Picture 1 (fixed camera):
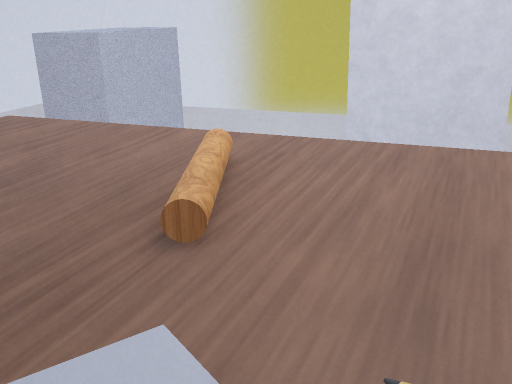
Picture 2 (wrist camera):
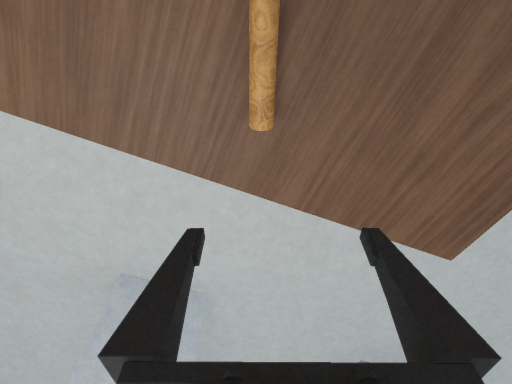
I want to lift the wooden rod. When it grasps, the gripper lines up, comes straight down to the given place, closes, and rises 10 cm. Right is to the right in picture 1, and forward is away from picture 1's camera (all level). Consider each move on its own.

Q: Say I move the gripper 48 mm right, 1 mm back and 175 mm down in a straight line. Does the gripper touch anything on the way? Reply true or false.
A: true

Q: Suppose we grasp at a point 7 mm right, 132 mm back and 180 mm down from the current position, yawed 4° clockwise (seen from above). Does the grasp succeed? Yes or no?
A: Yes

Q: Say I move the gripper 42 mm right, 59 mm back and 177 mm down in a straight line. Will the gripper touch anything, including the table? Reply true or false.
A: true

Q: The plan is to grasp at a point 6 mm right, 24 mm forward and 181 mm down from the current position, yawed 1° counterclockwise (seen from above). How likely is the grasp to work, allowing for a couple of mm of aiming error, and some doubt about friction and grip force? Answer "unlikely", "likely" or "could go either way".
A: could go either way

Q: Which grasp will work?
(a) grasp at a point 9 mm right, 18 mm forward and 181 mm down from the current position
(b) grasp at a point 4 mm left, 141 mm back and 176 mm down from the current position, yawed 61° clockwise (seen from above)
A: (a)

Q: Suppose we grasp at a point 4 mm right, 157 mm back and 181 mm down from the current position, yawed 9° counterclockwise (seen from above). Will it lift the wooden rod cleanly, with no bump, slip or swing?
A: No

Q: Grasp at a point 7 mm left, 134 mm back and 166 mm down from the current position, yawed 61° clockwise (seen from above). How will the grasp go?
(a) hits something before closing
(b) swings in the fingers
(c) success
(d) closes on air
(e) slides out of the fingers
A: e

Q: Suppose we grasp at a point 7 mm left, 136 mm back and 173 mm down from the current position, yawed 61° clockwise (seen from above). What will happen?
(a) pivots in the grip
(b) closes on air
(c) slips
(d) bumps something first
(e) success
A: c

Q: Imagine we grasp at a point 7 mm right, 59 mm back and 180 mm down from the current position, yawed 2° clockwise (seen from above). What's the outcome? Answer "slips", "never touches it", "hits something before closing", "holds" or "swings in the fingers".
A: holds

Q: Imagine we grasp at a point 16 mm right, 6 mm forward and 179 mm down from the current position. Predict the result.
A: It's held firmly, and lifts cleanly.

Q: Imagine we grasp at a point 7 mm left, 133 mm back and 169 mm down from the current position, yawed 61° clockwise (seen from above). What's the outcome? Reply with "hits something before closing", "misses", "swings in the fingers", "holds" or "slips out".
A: slips out

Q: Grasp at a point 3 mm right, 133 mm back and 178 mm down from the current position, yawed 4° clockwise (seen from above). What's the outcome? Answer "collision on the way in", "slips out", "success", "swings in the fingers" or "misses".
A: success
